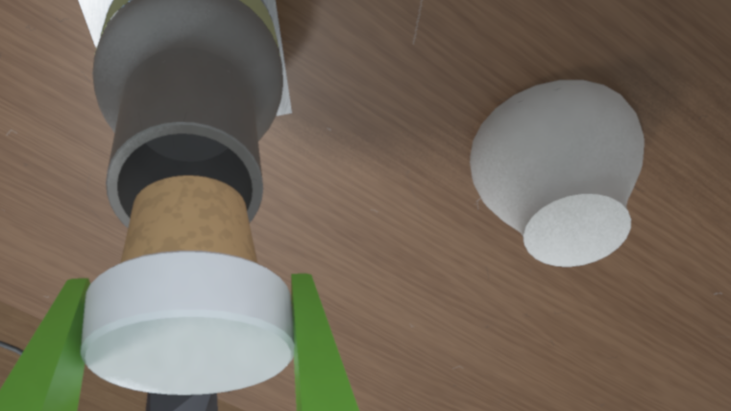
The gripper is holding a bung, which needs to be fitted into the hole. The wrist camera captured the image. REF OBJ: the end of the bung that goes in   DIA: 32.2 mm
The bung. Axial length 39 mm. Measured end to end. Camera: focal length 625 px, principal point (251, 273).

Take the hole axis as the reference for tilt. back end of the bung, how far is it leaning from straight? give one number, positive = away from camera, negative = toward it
+16°

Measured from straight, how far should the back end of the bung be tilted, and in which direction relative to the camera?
16°, toward the camera

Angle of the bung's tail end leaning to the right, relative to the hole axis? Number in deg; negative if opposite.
1

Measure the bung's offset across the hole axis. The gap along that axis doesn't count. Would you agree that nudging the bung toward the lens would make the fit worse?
No

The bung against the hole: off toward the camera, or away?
away

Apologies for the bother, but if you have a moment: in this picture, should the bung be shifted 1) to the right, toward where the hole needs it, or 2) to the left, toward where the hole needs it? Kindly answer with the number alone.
2

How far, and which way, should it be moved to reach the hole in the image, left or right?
1 mm left

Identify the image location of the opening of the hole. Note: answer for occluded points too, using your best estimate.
(185, 192)

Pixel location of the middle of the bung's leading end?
(189, 211)

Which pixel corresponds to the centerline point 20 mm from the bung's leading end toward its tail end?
(189, 283)

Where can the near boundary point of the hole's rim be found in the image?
(187, 133)

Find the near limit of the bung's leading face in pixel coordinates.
(191, 175)

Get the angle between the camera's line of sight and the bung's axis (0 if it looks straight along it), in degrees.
55 degrees

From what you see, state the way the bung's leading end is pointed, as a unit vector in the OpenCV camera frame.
[-0.05, -0.87, 0.49]

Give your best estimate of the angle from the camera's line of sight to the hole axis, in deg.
37 degrees

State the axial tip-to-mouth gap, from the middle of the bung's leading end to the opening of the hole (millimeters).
4 mm

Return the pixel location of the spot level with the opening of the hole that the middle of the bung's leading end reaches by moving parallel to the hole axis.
(190, 201)

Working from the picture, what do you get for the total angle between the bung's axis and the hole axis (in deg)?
16 degrees
